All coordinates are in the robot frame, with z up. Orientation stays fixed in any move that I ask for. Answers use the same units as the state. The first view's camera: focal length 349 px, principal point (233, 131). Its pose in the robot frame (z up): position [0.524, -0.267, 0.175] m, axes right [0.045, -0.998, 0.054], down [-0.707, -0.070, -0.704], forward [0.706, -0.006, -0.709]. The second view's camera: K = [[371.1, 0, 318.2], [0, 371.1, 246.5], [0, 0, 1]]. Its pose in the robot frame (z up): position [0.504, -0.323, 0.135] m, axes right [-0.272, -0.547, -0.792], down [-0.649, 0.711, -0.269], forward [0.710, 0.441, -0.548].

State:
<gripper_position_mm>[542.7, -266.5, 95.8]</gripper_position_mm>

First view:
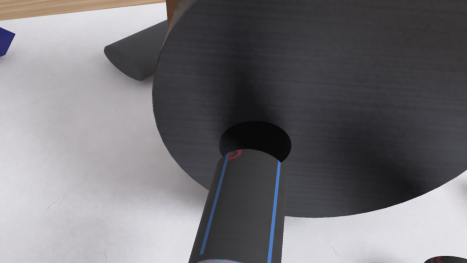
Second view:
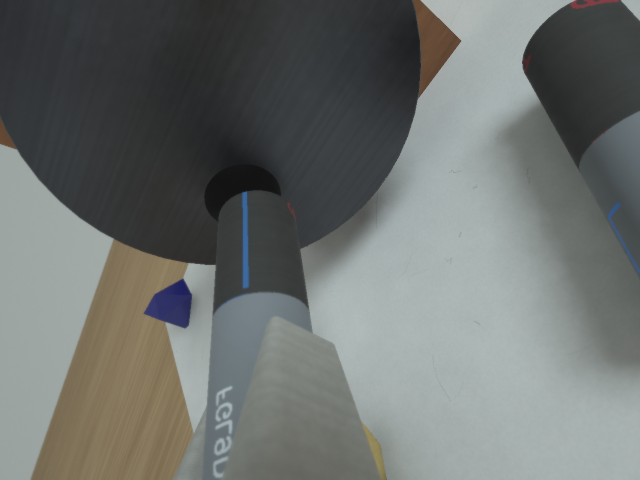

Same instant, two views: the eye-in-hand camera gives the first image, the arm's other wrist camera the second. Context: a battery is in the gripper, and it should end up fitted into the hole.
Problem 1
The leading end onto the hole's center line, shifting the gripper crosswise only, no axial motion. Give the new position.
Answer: [542.7, -267.2, 99.4]
